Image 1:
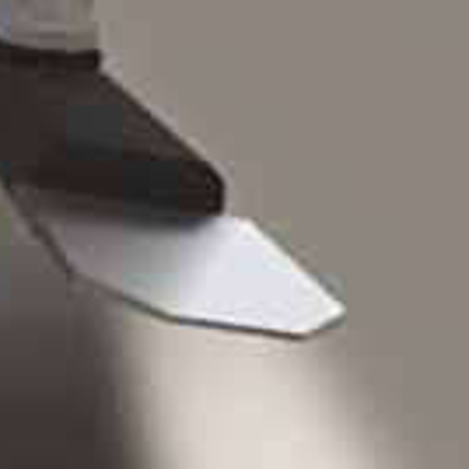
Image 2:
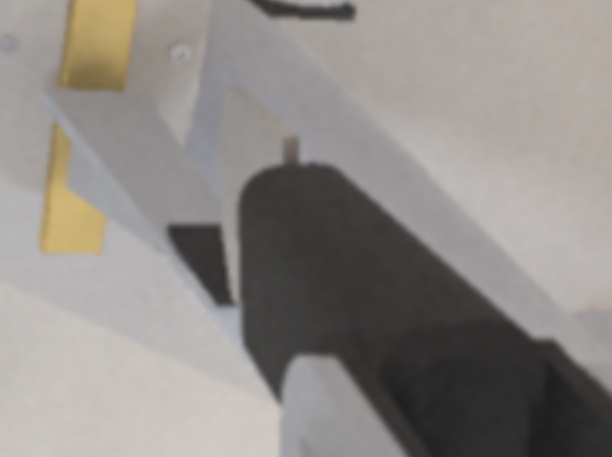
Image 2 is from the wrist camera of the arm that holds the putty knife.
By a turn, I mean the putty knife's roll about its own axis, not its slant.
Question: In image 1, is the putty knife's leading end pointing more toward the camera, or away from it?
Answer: Toward
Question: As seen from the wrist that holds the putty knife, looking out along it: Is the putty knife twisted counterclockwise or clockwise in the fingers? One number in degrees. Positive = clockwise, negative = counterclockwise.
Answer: -6
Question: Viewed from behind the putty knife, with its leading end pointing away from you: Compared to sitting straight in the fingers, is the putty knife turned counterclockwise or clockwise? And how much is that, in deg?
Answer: Counterclockwise, 6°
